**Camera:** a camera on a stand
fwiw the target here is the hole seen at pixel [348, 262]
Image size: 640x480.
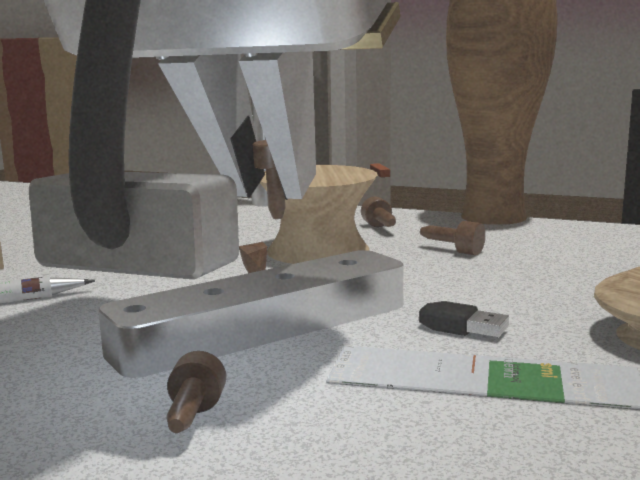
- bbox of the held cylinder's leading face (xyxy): [272, 216, 282, 219]

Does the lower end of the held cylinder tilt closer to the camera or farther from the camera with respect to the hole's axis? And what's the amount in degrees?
farther, 1°
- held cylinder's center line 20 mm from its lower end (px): (274, 170)
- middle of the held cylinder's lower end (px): (277, 218)
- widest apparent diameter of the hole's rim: 19 px
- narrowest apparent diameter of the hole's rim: 5 px
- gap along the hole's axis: 15 mm

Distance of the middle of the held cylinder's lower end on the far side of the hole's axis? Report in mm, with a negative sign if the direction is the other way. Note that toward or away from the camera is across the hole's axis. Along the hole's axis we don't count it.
15

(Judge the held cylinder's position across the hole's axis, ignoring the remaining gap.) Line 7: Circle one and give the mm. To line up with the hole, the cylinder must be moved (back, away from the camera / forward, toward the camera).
Forward, toward the camera, 15 mm
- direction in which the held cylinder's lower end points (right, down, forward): [0.05, 0.96, 0.28]
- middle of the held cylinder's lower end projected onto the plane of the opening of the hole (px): (278, 254)

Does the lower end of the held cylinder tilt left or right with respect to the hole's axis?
right

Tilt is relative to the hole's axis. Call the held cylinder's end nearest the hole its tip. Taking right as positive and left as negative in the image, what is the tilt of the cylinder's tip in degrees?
2°
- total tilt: 2°
